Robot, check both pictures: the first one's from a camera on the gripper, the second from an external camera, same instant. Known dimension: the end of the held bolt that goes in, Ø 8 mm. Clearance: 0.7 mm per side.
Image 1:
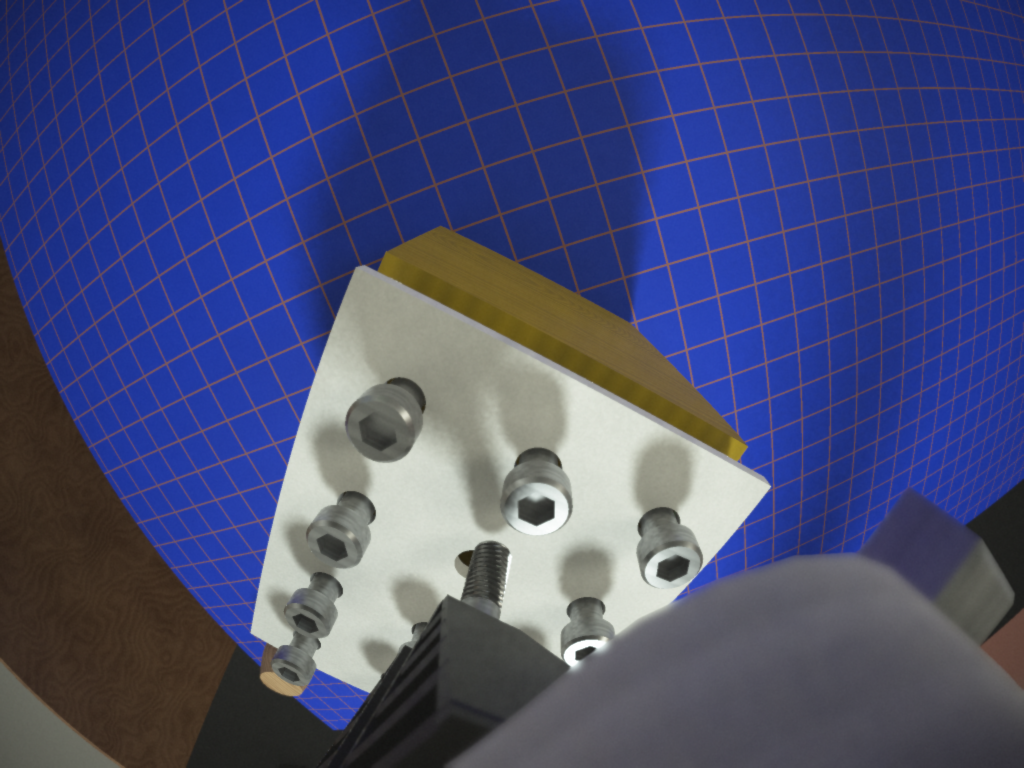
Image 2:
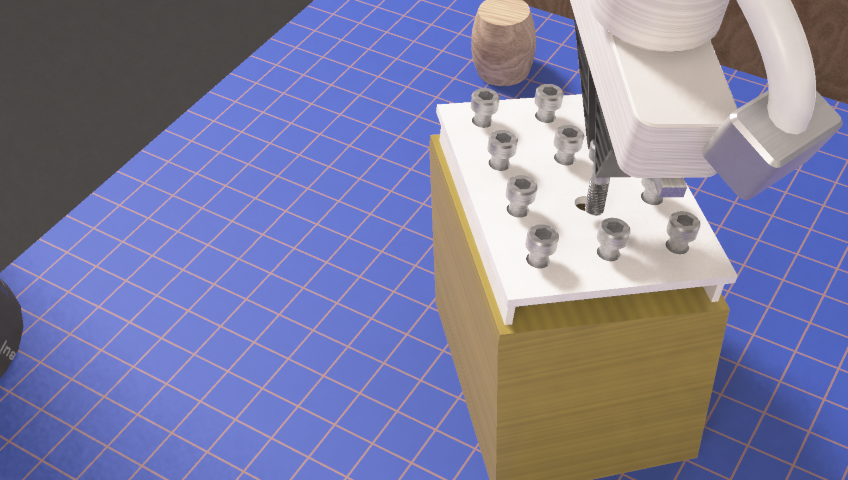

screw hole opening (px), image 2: (585, 203)
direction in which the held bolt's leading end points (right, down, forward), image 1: [0.12, -0.42, 0.90]
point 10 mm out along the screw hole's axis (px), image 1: (468, 596)
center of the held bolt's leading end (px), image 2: (594, 210)
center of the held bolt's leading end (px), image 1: (492, 553)
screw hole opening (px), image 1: (474, 565)
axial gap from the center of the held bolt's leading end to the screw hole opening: 4.9 mm
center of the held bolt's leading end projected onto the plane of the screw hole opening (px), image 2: (592, 219)
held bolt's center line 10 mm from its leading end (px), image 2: (597, 190)
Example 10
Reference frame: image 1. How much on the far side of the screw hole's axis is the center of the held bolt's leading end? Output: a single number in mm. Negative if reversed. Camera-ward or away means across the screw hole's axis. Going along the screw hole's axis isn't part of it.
-9.0
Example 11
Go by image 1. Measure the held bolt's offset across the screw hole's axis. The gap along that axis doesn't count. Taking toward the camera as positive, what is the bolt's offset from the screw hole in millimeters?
9.0 mm
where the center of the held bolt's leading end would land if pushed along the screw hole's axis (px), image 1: (495, 538)
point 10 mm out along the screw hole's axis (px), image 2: (589, 185)
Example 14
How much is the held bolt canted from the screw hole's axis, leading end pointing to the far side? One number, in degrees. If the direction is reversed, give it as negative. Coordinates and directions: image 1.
-5.8
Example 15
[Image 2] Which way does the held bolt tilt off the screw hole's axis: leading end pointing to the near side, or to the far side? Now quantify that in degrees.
5.7° to the near side
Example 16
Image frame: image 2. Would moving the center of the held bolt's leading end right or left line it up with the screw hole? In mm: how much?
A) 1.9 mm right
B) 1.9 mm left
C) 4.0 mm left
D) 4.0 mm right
C
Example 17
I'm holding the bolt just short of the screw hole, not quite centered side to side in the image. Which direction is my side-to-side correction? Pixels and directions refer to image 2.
Leftward.
